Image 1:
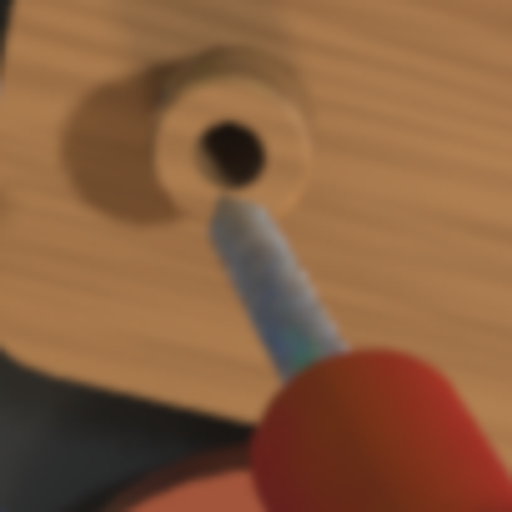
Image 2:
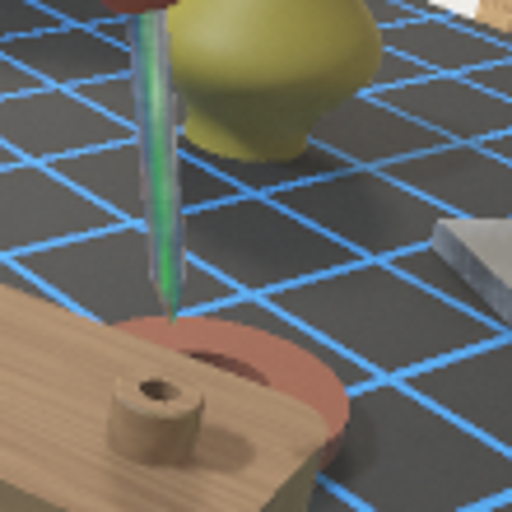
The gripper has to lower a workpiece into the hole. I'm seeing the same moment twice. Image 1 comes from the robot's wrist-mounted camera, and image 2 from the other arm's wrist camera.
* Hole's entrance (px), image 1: (229, 155)
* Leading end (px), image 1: (222, 198)
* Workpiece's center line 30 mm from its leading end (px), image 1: (348, 427)
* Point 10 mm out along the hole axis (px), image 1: (216, 216)
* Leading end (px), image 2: (172, 323)
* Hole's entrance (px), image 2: (160, 390)
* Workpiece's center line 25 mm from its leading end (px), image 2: (151, 68)
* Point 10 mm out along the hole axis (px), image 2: (178, 302)
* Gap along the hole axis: 7.7 mm
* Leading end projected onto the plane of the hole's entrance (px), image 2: (158, 391)
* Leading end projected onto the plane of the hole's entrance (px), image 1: (232, 152)
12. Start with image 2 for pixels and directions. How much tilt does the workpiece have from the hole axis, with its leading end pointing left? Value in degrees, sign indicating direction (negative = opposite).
-15
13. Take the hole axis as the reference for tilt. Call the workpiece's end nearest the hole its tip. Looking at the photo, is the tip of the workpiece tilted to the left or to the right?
To the right.
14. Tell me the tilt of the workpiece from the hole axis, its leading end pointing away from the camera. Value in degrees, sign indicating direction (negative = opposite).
-3
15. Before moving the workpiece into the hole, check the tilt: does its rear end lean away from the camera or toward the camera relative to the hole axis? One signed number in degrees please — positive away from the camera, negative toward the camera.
3
